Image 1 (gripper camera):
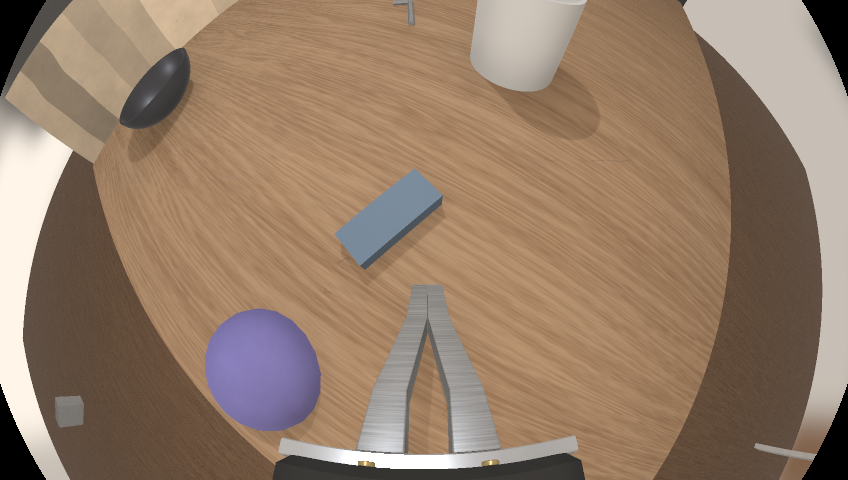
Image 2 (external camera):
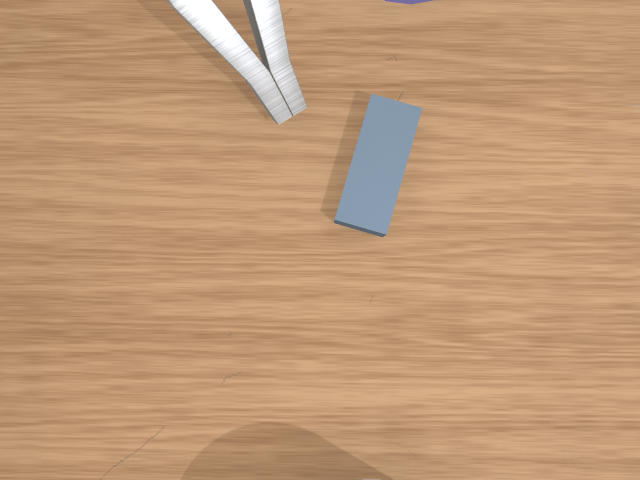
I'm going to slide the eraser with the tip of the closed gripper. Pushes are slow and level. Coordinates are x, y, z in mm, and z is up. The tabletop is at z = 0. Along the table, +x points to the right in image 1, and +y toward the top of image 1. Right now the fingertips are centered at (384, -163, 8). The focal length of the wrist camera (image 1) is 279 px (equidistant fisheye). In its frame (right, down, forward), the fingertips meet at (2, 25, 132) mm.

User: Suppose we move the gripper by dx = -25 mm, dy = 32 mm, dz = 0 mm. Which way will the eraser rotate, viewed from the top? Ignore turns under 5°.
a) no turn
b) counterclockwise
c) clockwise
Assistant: c

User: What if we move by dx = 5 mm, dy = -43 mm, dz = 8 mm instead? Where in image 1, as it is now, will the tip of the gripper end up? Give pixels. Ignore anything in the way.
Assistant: (439, 386)

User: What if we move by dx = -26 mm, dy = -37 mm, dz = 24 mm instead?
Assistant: (361, 377)
